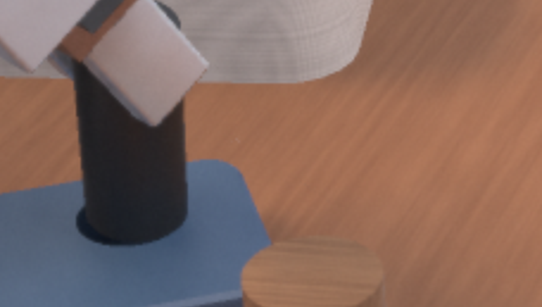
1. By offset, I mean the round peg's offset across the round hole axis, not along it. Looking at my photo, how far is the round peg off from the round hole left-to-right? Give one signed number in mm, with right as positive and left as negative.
+2.0 mm
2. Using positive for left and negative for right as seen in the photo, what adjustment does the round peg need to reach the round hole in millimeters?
+2.0 mm
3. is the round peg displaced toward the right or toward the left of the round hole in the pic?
toward the right
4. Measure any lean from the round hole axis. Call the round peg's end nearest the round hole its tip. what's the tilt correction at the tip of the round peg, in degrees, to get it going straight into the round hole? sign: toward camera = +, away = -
+8°
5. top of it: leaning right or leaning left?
right
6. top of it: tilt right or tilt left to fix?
left
